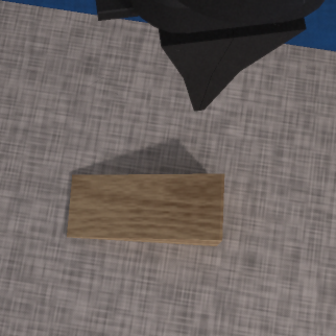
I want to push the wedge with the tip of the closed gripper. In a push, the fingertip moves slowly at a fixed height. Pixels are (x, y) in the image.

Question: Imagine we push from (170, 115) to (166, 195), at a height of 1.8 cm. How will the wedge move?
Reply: It slides along with almost no turn.

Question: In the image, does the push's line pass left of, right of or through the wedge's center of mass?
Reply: Through it
